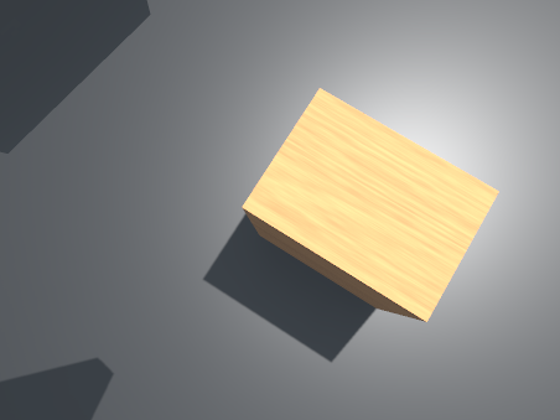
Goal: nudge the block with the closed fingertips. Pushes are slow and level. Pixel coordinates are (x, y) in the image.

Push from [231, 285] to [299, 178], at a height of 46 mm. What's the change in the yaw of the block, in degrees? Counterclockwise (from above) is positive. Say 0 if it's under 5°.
-38
